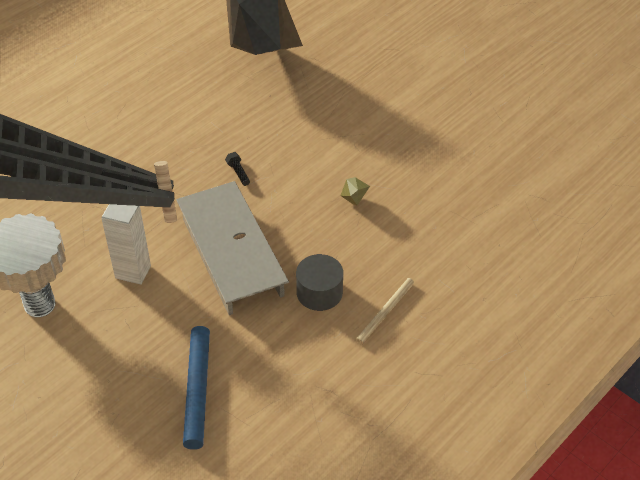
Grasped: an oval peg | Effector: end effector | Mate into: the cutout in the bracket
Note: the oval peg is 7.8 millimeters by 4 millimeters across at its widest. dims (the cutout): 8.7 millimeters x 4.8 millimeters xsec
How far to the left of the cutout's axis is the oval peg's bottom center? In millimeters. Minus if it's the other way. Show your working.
Bottom at (171, 220), cutout at (239, 235)
Gap along the axis ≈ 39.2 mm
Pushed straight in, it lands at (177, 261)
Its miss has a component of 64.8 px to the left
Scale that way ≈ 1.56 px/mm
Offset = 64.8 / 1.56 = 41.5 mm
Answer: 41.5

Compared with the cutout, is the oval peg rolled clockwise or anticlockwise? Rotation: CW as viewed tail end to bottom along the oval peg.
Clockwise

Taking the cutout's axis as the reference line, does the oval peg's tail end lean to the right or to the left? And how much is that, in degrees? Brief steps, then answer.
Bottom at (171, 220)
30 mm back along its center line: (164, 184)
If it were straight, that would be at (165, 186)
The difference has a component of 1.1 px to the left
At about 1.71 px/mm, that's 1.1 / 1.71 = 0.6 mm
Its tail end leans asin(0.6 / 30) = 1° that way, so its bottom points to the right
Answer: 1 degree left

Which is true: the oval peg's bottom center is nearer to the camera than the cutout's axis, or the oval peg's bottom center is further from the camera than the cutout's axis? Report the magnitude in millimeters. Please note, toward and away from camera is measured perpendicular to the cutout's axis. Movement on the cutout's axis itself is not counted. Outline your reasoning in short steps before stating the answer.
Bottom at (171, 220), cutout at (239, 235)
Gap along the axis ≈ 39.2 mm
Pushed straight in, it lands at (177, 261)
Its miss has a component of 18.1 px nearer to the camera
Scale that way ≈ 1.18 px/mm
Offset = 18.1 / 1.18 = 15.3 mm
Answer: 15.3 mm nearer

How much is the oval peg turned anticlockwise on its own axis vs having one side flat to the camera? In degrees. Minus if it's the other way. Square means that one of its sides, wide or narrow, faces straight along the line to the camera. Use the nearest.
-4

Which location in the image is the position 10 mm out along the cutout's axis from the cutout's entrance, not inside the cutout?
(238, 225)

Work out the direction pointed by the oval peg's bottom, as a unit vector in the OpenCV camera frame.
[0.03, 0.69, 0.72]

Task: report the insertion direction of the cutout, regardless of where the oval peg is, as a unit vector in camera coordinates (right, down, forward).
[0.00, 0.65, 0.76]

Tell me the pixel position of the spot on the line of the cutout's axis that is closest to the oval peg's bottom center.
(236, 194)
